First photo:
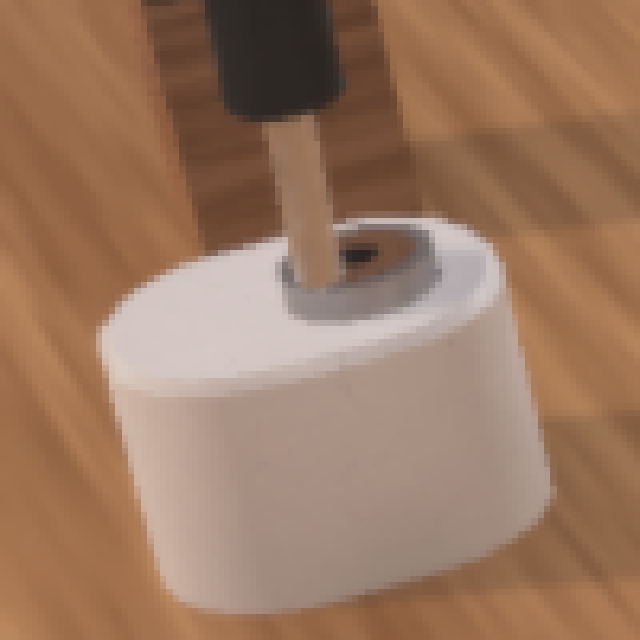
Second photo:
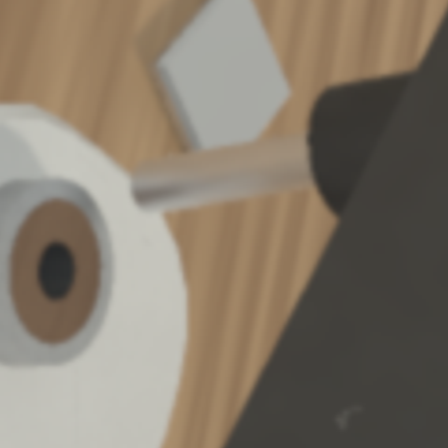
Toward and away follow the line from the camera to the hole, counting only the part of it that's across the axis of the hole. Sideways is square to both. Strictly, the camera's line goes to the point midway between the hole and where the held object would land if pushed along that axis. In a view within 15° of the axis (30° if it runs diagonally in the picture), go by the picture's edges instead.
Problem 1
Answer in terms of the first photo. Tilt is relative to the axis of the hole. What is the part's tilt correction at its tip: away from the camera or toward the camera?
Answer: The tip needs 4° toward the camera.

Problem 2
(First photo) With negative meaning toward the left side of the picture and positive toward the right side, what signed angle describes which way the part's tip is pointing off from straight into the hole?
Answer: -2°

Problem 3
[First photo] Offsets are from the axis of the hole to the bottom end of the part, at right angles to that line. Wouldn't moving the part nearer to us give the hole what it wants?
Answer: No

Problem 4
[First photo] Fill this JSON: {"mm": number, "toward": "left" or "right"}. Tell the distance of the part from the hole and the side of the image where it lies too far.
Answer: {"mm": 3, "toward": "left"}

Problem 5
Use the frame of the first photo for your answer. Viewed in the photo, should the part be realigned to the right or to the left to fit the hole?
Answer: Right

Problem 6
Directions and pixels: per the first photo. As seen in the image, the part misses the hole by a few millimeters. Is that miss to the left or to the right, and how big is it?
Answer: To the left, 3 mm
